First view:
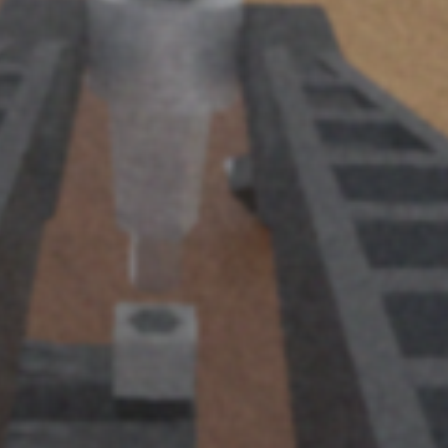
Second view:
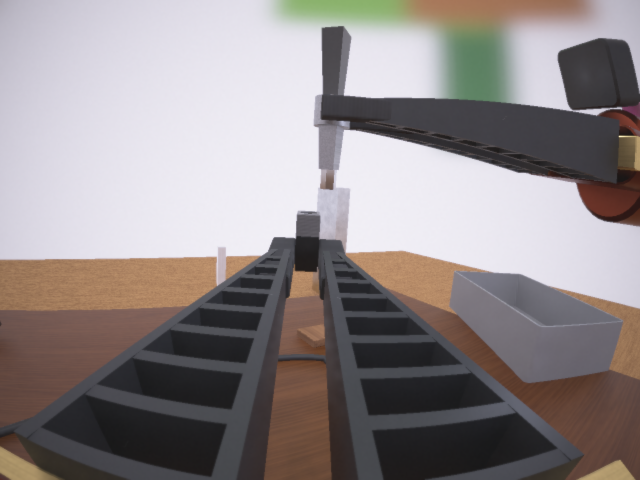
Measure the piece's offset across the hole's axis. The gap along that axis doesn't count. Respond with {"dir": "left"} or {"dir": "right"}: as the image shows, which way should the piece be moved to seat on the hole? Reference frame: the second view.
{"dir": "left"}

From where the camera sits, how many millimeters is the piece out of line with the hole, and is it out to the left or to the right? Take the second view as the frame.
7.3 mm, to the right
